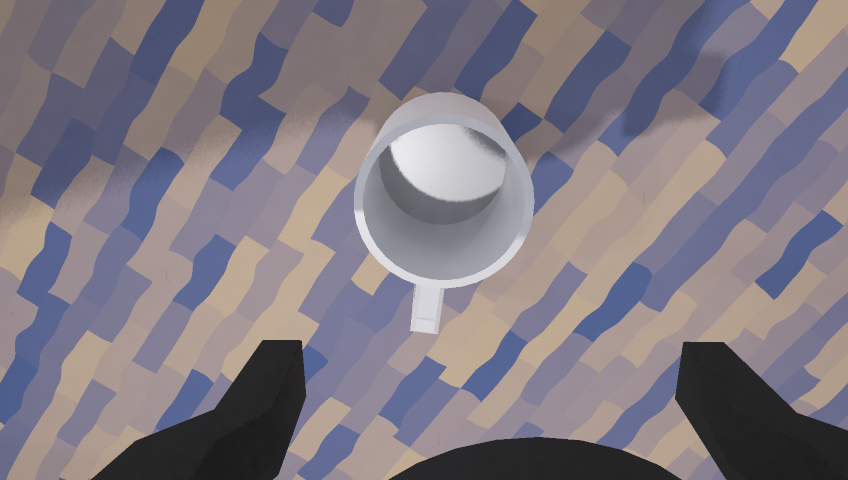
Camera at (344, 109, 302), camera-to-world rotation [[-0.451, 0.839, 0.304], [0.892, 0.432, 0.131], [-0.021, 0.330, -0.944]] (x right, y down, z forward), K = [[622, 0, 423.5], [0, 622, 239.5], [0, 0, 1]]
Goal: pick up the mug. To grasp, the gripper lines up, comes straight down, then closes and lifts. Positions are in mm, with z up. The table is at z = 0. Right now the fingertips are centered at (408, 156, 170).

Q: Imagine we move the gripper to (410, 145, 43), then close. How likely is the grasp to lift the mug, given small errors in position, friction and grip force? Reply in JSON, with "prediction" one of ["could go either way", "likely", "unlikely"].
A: {"prediction": "likely"}
